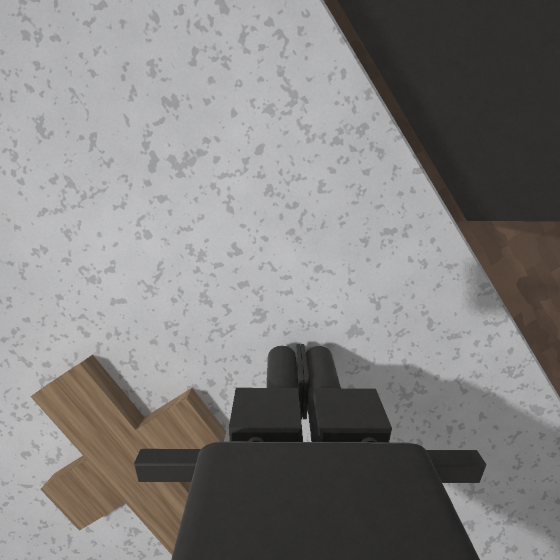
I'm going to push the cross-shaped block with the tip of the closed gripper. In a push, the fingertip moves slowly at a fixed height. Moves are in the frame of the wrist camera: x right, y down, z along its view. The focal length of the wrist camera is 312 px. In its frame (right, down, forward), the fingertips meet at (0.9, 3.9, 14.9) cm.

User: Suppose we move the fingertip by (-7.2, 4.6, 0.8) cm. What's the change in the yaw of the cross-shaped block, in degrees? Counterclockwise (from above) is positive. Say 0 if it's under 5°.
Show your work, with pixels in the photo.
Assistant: The push goes from (299, 362) to (154, 449).
In the photo, it goes mostly left.
The center of mass is at (135, 459).
The push's line passes through the center of mass.
Pushing left, through the center of mass, slides it with almost no turn.
Answer: 0

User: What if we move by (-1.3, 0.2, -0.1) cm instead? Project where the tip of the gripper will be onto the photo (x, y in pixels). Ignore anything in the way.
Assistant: (271, 368)

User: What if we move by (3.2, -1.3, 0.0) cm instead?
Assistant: (367, 335)

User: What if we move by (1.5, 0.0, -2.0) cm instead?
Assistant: (338, 374)
